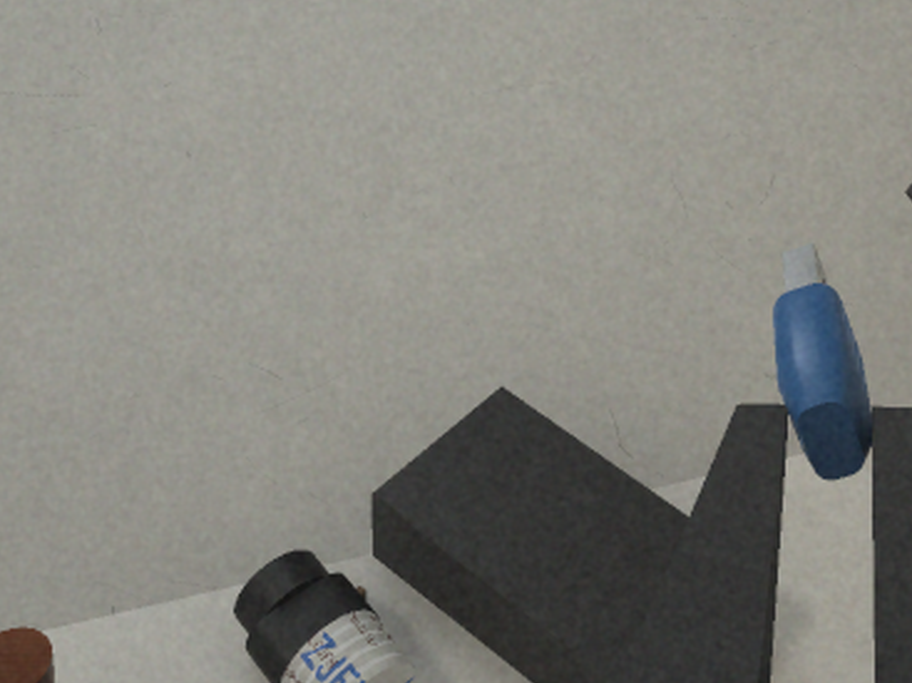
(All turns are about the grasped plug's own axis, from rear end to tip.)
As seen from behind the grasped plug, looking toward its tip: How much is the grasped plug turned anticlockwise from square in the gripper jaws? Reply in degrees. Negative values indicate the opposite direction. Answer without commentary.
19.2
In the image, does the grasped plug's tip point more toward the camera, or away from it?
away
